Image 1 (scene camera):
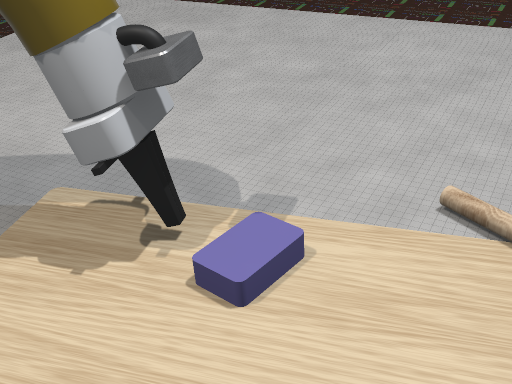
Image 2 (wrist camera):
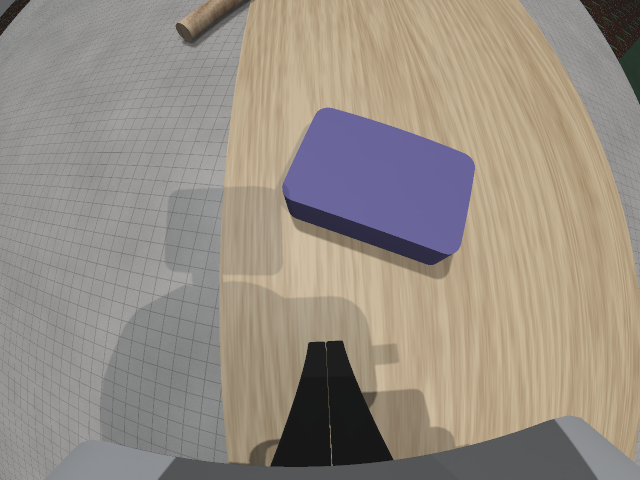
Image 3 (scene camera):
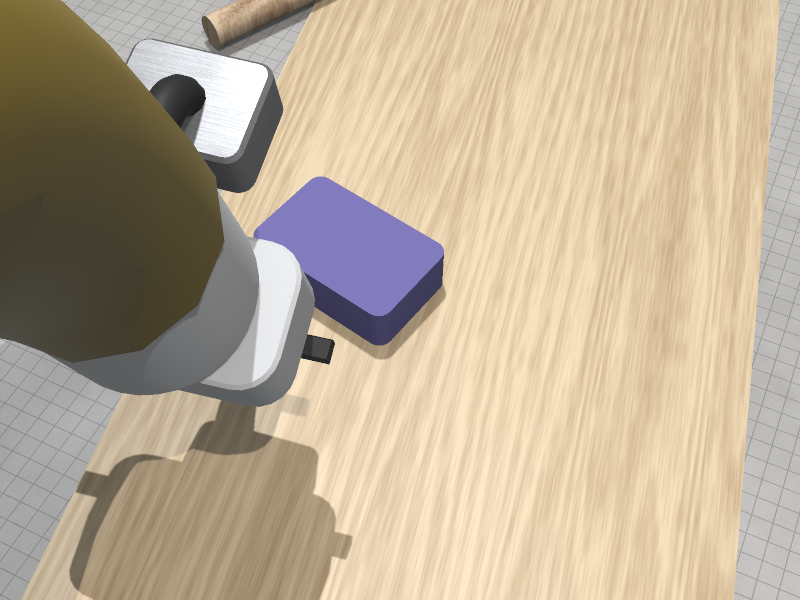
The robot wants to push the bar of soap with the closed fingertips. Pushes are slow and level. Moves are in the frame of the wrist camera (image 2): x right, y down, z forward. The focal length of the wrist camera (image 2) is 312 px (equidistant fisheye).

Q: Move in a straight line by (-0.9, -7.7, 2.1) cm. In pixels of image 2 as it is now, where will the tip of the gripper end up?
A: (306, 176)

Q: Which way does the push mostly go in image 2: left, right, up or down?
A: up

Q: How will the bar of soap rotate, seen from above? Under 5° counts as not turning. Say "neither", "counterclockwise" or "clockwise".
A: clockwise

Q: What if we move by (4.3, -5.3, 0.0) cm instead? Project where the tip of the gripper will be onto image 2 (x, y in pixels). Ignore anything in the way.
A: (432, 226)

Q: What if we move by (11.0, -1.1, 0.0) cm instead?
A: (548, 314)

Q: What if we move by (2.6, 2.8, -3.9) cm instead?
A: (406, 463)

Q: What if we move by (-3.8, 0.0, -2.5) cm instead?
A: (216, 377)

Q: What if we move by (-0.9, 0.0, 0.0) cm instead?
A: (304, 355)
